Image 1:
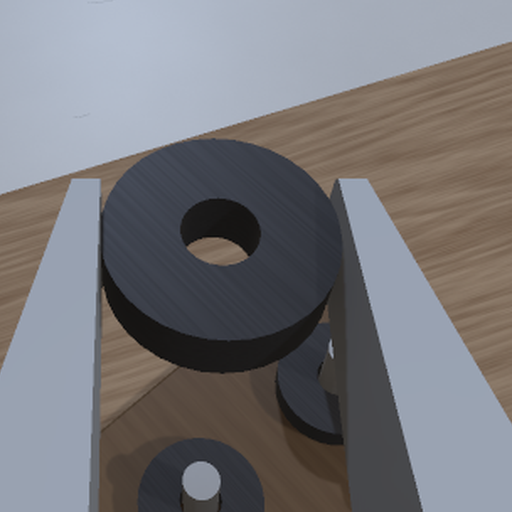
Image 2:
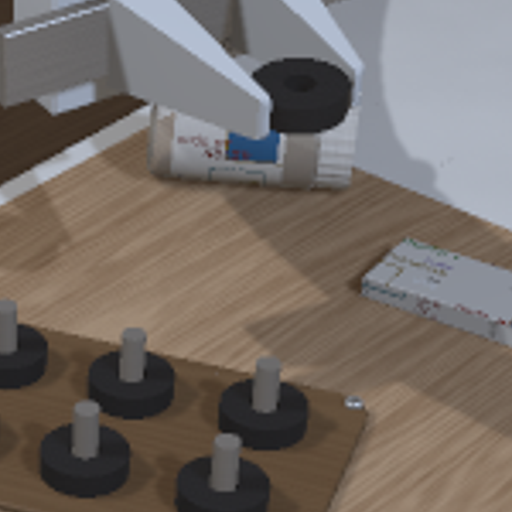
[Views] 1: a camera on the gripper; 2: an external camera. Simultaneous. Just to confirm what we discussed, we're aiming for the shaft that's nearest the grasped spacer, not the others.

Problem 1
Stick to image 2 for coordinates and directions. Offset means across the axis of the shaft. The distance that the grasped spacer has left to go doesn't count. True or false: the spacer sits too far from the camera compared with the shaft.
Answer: False

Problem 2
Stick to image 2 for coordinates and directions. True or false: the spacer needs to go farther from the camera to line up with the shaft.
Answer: True

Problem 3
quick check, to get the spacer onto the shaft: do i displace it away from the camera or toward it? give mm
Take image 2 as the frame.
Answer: away from the camera, 1.2 mm

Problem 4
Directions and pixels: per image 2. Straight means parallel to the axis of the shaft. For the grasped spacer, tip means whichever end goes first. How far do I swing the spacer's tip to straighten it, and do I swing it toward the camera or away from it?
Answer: 4.1°, toward the camera

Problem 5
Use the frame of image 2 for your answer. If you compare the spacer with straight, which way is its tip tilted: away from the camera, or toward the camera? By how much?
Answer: Away from the camera, 4.1 degrees

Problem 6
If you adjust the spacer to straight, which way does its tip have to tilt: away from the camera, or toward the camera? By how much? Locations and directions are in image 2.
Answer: Toward the camera, 4.1 degrees
